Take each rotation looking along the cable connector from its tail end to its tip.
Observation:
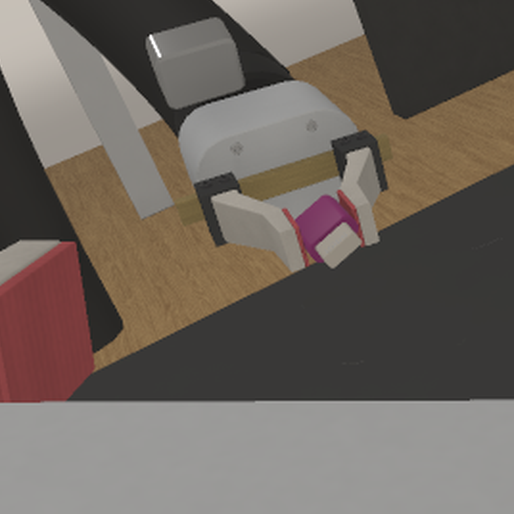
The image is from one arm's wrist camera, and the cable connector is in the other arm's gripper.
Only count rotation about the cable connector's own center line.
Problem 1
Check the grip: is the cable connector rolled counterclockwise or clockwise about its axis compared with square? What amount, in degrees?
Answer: 25 degrees clockwise
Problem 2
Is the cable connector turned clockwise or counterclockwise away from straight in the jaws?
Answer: clockwise
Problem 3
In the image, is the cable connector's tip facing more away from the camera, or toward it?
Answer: toward
